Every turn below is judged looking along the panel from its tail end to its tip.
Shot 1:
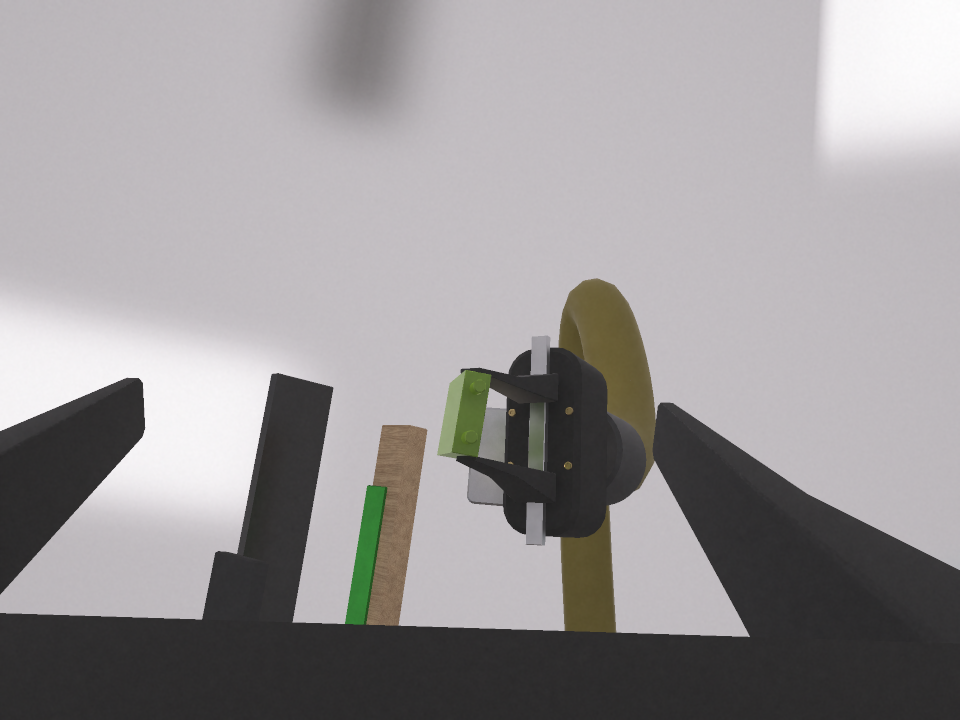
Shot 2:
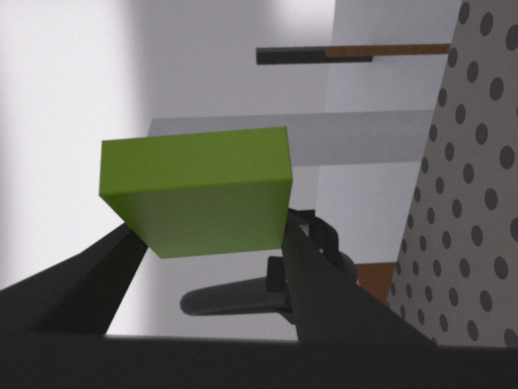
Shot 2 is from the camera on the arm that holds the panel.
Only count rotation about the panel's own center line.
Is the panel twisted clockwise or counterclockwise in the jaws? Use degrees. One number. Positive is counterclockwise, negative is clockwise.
6
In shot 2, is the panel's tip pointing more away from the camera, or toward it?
away
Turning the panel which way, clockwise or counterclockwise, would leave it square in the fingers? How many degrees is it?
6° clockwise
